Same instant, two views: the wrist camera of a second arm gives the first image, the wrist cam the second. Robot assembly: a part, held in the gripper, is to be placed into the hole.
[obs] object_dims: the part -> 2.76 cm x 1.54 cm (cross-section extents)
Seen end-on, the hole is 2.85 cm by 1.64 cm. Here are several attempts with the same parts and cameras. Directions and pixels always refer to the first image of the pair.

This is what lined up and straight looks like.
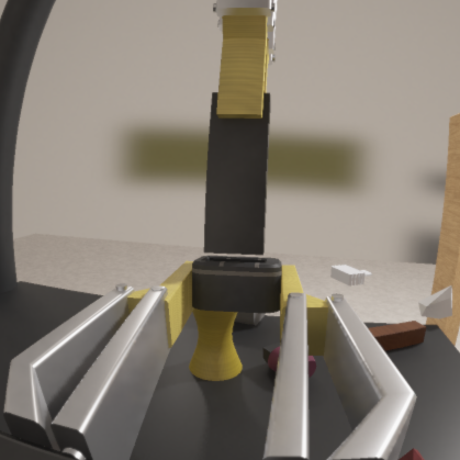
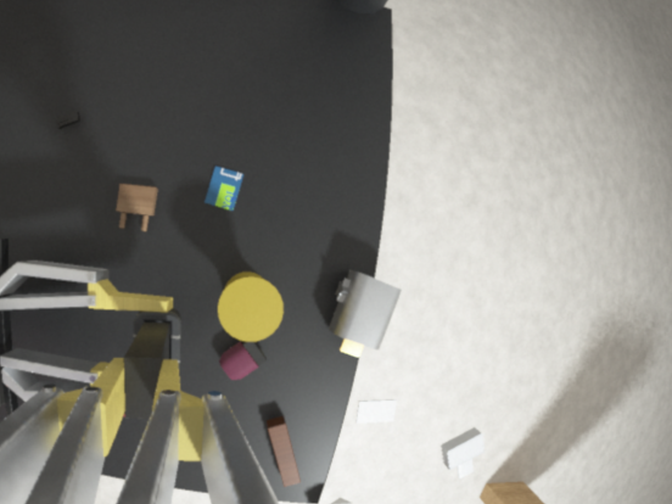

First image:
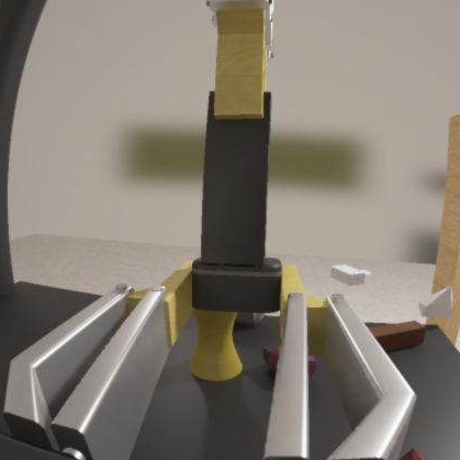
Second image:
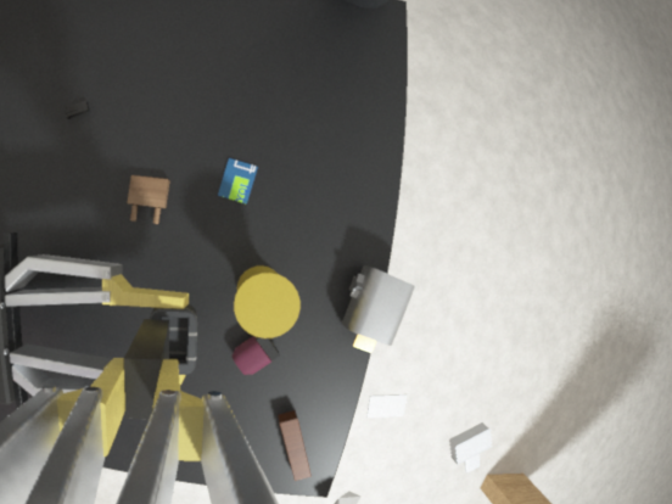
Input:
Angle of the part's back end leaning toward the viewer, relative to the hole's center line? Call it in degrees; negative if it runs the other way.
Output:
0
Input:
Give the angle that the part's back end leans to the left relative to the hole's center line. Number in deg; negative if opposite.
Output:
0
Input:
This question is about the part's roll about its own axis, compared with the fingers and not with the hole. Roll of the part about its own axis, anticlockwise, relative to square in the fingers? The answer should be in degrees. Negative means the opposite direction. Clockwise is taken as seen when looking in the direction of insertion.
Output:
0
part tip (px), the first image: (234, 261)

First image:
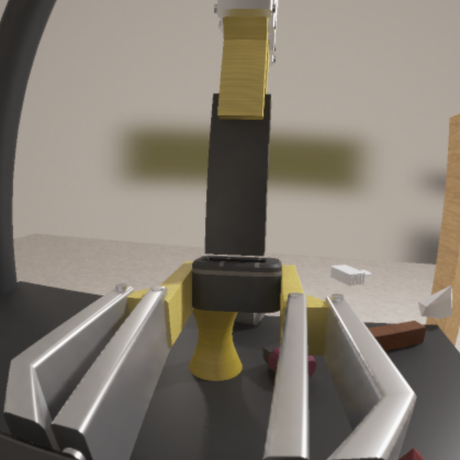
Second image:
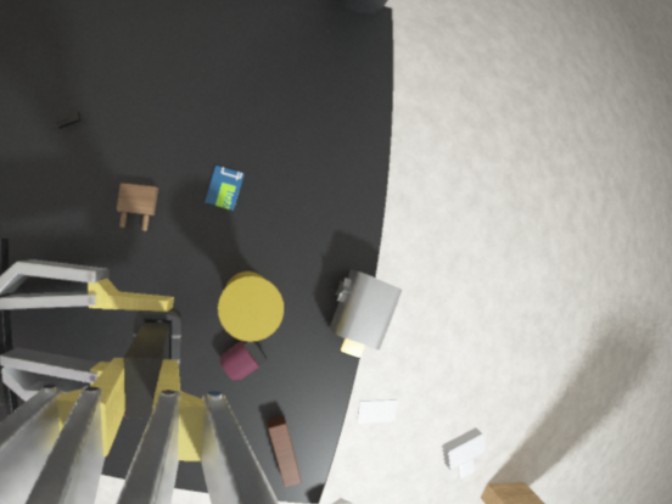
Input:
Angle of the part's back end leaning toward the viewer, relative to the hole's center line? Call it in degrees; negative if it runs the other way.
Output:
0
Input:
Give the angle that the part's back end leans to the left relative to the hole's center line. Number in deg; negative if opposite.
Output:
0
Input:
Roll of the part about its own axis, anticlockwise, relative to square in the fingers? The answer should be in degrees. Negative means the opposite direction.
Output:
0
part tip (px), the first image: (236, 253)
